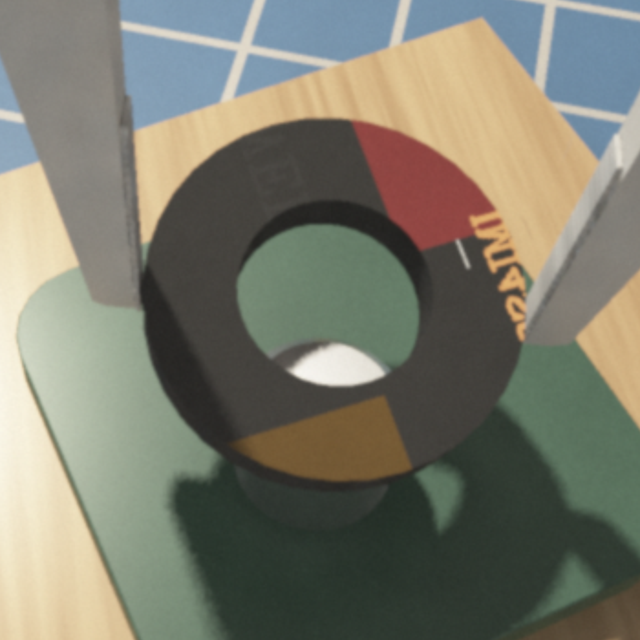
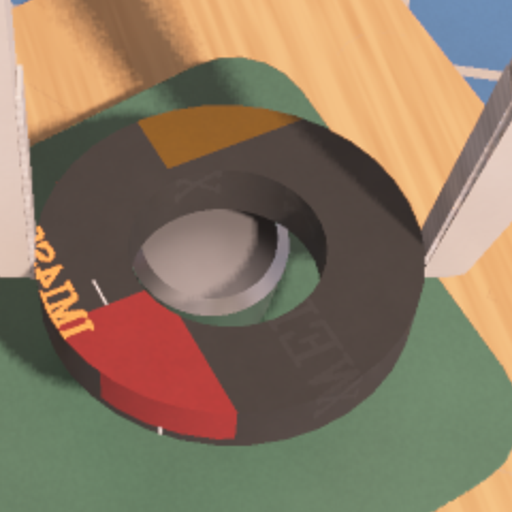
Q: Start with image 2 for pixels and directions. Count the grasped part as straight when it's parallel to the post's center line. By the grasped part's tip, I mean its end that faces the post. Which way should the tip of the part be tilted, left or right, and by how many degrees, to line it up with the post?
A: Left, 8 degrees
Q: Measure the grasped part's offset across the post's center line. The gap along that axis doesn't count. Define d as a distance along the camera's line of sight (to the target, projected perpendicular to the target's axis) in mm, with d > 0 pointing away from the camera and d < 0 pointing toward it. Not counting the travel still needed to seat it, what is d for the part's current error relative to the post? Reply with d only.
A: -9.2
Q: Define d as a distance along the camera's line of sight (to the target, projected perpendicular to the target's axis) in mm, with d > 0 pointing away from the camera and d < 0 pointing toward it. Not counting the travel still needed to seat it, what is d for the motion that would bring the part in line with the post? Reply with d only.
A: 9.2
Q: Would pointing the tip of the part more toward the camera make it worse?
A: Yes
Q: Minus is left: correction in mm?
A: -3.7 mm
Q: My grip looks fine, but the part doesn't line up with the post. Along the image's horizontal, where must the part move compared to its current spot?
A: To the left of it.
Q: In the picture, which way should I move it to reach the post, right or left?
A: left
